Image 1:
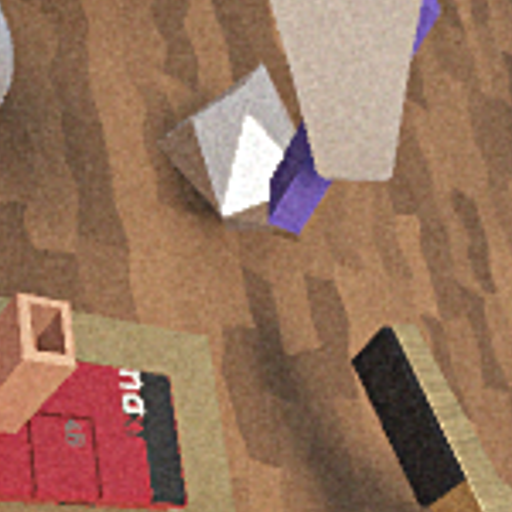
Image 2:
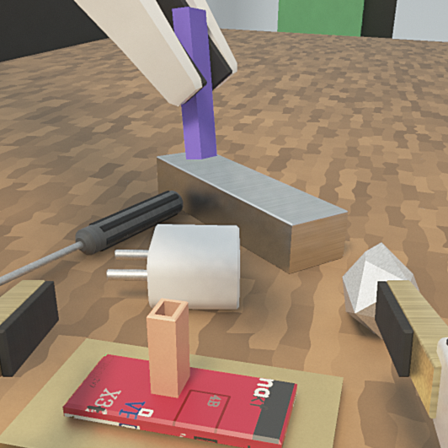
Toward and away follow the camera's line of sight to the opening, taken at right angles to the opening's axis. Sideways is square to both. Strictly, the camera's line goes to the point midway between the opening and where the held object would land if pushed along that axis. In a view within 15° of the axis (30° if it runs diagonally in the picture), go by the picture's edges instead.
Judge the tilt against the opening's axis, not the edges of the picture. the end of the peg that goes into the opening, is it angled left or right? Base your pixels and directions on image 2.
right
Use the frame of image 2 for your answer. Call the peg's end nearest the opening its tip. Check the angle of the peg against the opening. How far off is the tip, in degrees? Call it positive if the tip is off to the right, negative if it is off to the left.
+4°
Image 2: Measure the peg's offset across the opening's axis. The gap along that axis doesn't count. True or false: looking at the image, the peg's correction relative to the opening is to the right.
False
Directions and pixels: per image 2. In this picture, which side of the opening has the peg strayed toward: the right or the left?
It has strayed toward the right.
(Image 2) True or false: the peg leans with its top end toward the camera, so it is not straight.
False
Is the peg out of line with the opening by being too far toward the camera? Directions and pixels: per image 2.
Yes
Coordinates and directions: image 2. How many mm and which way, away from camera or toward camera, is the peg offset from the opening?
8 mm toward the camera.
